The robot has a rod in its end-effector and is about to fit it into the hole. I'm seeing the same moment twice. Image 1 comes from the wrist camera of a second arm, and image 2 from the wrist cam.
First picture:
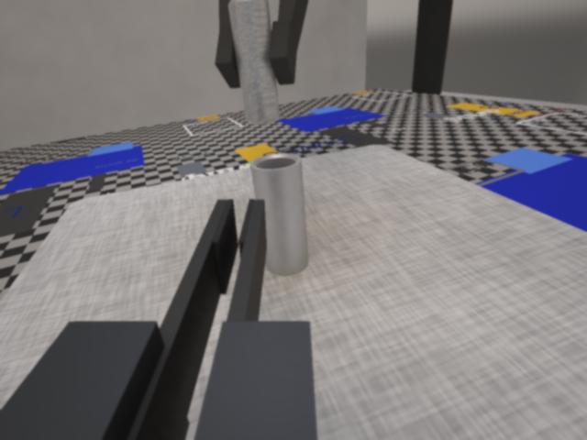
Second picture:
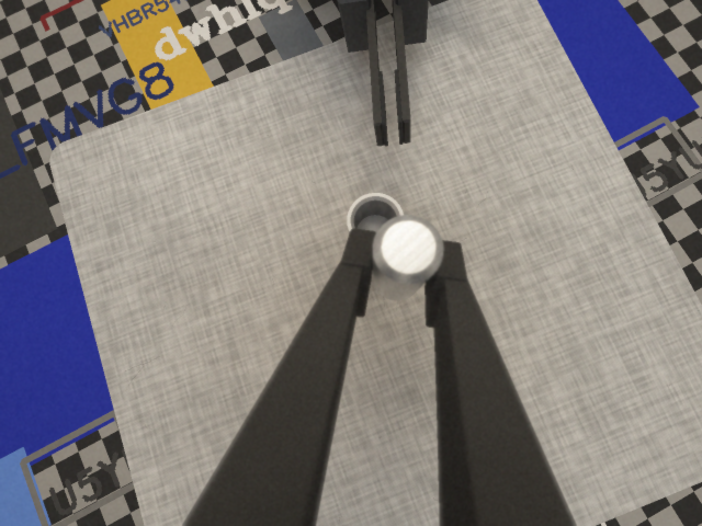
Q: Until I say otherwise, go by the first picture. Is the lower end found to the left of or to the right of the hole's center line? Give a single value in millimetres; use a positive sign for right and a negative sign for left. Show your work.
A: Lower end at (263, 121), hole at (275, 161)
Gap along the axis ≈ 11.4 mm
Pushed straight in, it lands at (266, 146)
Its miss has a component of 7.4 px left
Scale that way ≈ 2.26 px/mm
Offset = 7.4 / 2.26 = 3.3 mm
=> -3.3
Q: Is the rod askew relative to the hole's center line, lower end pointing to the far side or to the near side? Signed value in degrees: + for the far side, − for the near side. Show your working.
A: If it were straight, the rod would be seen about 79° from end-on
It's seen about 79° from end-on
Its tail end leans 79 - 79 = 0°
=> 0
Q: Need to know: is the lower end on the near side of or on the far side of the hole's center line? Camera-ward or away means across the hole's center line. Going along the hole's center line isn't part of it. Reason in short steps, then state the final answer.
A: The first picture: lower end at (263, 121), hole at (275, 161)
The second picture: lower end at (396, 277), hole at (375, 220)
Let g be the gap along the axis, d the offset away from the first picture's camera, and s the offset to the right in the first picture
s ≈ -3.3 mm
In the first picture it looks 18.3 mm out along the axis: 0.95 g + 0.31 d = 18.3
In the second picture it looks -18.9 mm out along the axis: 0.28 g - 0.95 d - 0.16 s = -18.9
Solving: g = 11.5 mm, d = 23.8 mm
=> Far side
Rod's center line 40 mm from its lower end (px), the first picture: (250, 18)
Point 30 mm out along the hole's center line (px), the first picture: (266, 81)
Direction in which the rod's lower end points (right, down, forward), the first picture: [0.08, 0.87, 0.49]
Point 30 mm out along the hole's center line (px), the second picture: (376, 191)
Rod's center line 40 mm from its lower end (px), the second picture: (406, 253)
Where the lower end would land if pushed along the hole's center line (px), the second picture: (394, 282)
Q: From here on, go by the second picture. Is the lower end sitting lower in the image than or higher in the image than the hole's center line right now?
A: Lower
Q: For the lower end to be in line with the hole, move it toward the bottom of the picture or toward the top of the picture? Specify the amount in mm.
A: Up, 23.2 mm
